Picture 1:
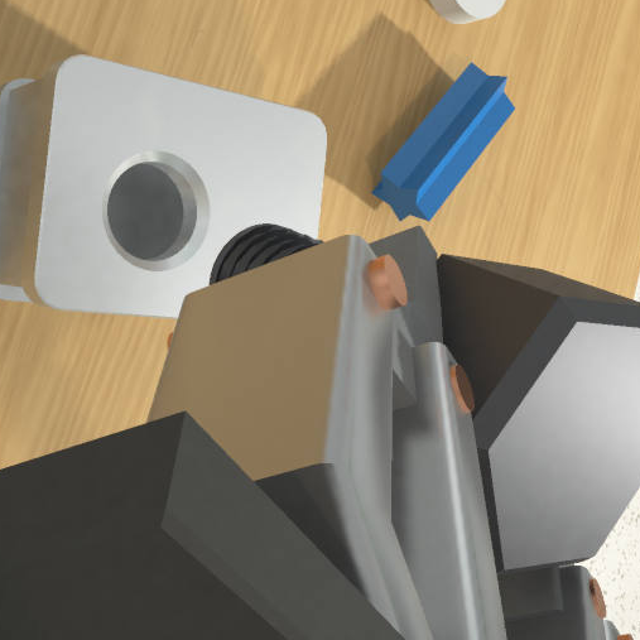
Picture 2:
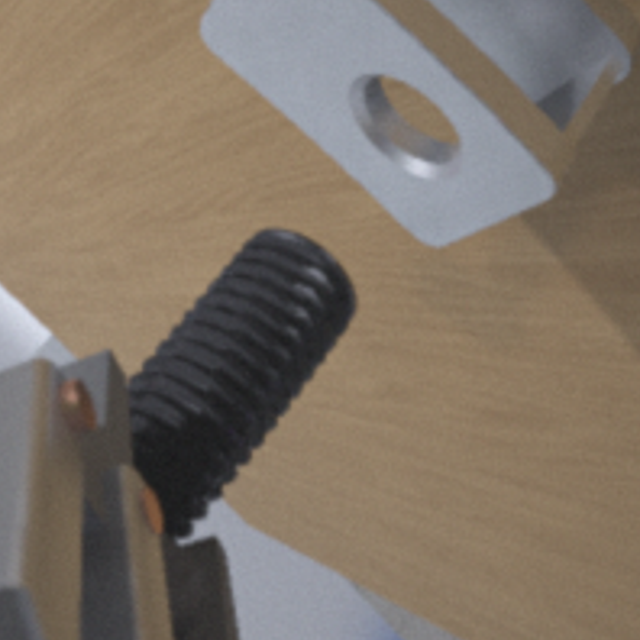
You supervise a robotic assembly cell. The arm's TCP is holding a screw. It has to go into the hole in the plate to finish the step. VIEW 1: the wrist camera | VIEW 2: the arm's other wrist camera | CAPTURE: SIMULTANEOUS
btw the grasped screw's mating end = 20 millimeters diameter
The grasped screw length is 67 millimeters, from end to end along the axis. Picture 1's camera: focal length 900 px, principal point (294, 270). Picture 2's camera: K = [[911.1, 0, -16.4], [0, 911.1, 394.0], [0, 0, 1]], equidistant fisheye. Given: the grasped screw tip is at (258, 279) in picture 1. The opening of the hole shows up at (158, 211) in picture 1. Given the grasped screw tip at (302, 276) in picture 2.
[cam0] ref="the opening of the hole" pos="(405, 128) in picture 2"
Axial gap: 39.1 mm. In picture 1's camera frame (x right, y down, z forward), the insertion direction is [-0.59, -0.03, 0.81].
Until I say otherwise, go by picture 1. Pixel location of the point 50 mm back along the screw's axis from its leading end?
(472, 388)
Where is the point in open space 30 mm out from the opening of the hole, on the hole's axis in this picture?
(237, 207)
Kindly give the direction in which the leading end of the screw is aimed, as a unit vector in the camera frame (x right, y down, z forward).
[-0.56, -0.26, 0.79]
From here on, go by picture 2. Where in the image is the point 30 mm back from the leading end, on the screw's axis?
(186, 423)
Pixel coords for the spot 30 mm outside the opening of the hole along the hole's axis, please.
(308, 248)
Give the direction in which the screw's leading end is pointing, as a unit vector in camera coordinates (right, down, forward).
[0.66, -0.71, 0.27]
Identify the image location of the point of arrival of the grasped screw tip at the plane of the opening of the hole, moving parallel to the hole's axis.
(437, 106)
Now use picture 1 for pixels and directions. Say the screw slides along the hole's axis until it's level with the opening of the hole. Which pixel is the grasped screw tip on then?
(150, 271)
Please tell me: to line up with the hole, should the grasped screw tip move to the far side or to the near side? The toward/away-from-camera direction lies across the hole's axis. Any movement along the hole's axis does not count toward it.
far side
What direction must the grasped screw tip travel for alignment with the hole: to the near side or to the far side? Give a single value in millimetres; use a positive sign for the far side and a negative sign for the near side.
+1.6
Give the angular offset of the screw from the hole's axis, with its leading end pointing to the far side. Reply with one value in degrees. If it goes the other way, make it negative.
+0.9
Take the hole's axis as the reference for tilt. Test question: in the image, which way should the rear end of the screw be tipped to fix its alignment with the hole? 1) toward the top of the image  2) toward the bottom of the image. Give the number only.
1
